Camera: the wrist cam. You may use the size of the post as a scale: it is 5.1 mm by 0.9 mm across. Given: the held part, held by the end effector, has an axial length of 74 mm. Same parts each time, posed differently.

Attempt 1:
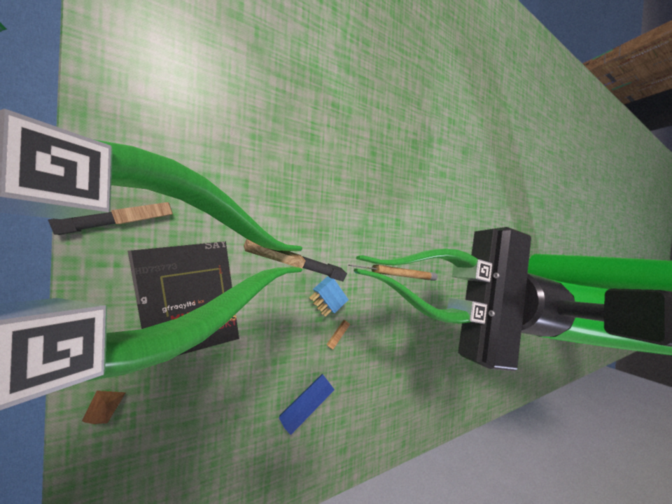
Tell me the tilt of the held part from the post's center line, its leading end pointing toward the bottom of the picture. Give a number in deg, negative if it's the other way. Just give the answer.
+9.1
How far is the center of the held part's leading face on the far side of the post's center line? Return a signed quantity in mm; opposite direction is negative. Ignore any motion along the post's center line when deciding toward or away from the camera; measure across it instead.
+5.4
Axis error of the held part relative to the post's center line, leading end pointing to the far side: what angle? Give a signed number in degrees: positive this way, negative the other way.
+4.4
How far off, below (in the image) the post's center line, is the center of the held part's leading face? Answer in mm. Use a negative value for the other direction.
+7.7
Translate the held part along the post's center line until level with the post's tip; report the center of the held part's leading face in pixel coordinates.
(345, 274)

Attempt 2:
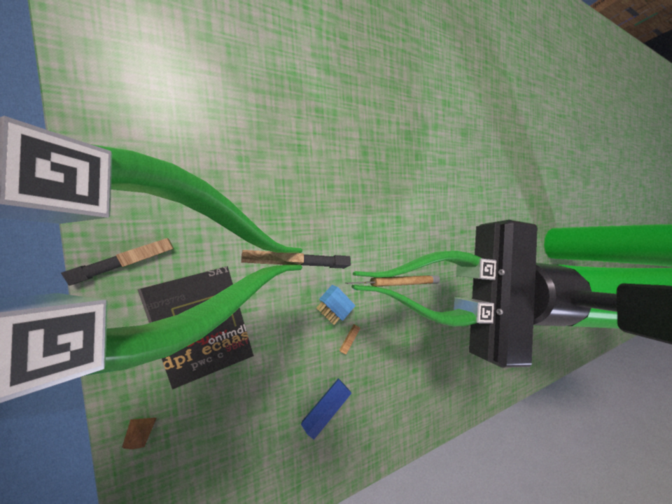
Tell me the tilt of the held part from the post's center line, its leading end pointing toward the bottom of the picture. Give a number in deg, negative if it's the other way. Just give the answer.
+3.1
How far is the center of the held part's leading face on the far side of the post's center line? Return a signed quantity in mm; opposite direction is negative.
-2.8
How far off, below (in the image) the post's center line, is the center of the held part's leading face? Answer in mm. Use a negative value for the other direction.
-15.7
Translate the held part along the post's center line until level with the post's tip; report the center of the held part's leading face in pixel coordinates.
(347, 262)

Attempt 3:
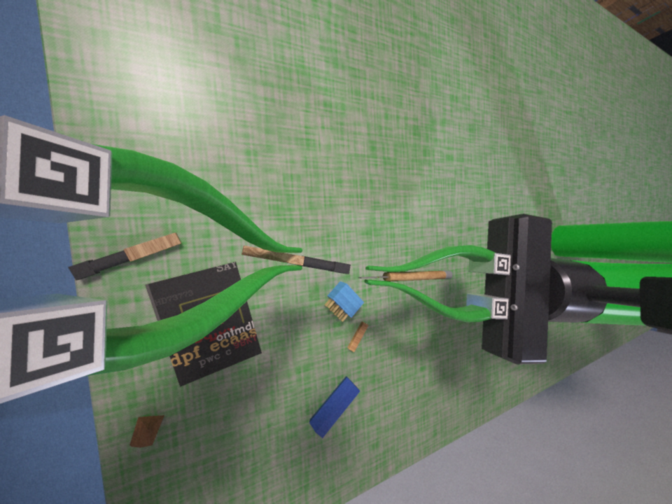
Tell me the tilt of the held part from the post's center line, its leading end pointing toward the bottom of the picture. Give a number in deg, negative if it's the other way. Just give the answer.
+9.9
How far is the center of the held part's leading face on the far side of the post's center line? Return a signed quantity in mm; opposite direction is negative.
+5.5
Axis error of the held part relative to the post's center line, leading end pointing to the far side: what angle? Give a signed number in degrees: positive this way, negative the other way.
+1.0
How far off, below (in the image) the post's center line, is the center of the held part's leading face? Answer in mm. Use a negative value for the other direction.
-6.7
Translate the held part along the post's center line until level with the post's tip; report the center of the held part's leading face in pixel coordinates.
(355, 268)

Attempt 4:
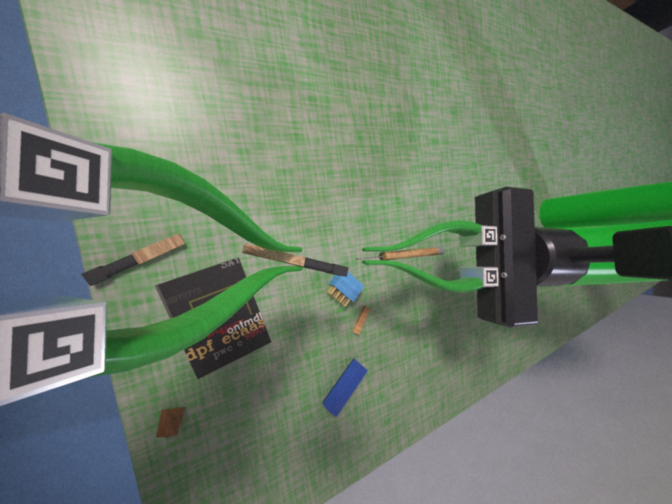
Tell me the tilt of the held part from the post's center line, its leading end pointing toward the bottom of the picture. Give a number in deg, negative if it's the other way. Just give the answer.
+16.9
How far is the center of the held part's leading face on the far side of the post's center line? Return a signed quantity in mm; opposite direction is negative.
-0.2
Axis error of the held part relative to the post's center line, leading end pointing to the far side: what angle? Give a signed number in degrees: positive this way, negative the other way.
+7.1
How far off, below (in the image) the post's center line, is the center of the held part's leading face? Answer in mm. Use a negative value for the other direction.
+8.7
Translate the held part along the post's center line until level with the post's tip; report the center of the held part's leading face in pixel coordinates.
(358, 269)

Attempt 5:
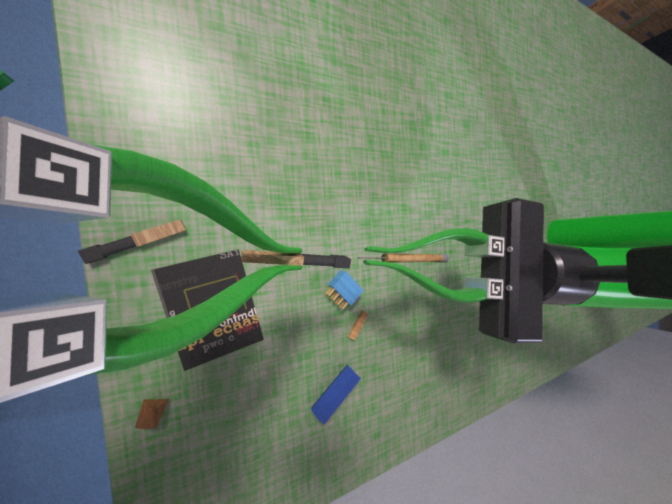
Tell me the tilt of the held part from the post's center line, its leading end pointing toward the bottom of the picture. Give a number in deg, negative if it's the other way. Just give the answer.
+3.0
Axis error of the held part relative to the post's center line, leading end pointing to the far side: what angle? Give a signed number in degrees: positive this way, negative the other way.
-0.1
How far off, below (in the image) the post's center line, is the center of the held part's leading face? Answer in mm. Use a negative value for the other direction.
+3.0
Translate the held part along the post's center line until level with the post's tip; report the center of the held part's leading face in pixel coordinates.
(358, 261)

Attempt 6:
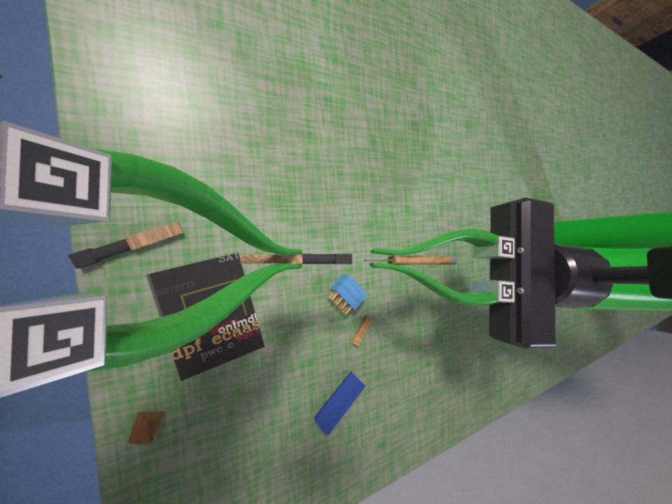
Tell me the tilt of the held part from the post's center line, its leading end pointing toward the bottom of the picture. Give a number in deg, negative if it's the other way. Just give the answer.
-0.2
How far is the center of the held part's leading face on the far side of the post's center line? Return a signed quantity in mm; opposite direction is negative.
+4.0
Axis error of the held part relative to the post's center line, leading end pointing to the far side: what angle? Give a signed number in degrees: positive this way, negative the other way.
-8.3
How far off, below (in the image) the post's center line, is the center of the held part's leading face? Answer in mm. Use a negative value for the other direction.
-0.9
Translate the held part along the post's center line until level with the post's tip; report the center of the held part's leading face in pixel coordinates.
(362, 259)
